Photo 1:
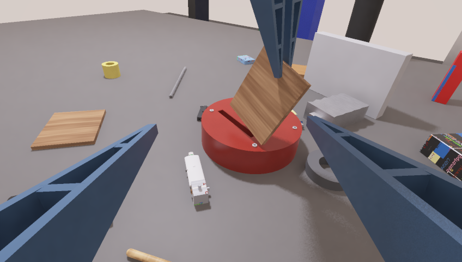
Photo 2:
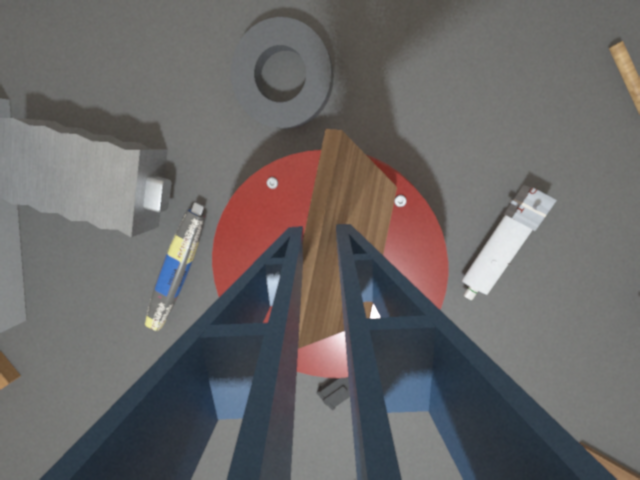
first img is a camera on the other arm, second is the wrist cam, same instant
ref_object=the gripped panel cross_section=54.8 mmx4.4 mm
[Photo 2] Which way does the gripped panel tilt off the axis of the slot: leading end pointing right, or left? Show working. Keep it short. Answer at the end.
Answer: Leading end at (378, 253)
50 mm back along its center line: (333, 242)
If it were straight, that would be at (376, 302)
The difference has a component of 48.2 px left
At about 3.58 px/mm, that's 48.2 / 3.58 = 13.5 mm
Its back end leans asin(13.5 / 50) = 16° that way, so its leading end points right
Answer: right

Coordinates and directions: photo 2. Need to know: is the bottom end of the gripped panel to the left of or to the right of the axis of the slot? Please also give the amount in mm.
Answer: right, 5.0 mm

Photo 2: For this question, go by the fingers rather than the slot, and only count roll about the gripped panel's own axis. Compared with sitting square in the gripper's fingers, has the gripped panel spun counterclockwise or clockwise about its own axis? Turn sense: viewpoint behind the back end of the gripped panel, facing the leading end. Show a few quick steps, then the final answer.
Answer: Across its leading end, its midline runs from (364, 320) to (391, 186)
Square in the fingers, that would run from (382, 323) to (373, 187)
So it's rolled about 16° clockwise
Answer: clockwise

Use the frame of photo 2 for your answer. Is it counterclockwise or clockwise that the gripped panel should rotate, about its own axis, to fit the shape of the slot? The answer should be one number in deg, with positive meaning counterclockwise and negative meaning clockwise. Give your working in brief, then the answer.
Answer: Across its leading end, its midline runs from (364, 320) to (391, 186)
Matched to the slot, that would run from (364, 320) to (391, 186)
So it's rolled about 0°
Answer: 0

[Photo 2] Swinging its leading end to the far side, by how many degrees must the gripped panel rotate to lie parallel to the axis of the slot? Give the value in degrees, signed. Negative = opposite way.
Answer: -18

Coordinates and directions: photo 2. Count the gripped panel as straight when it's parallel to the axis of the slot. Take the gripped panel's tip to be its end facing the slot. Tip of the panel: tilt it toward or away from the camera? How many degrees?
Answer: Toward, 18°

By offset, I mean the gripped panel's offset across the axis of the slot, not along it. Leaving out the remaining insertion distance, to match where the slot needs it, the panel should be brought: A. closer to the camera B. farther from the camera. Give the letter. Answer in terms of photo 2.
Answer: B

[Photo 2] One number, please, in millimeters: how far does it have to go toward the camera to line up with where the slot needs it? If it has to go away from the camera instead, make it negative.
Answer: -19.1 mm
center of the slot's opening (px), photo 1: (235, 122)
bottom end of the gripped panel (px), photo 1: (245, 123)
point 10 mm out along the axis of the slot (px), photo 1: (236, 113)
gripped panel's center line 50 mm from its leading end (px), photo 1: (275, 79)
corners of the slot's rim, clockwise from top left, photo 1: (217, 111), (222, 109), (256, 135), (251, 137)
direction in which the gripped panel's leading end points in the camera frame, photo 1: [-0.45, 0.71, 0.54]
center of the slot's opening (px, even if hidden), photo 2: (363, 287)
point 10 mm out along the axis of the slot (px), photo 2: (362, 296)
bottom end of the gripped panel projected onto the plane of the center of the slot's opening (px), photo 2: (378, 247)
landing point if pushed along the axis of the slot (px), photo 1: (244, 132)
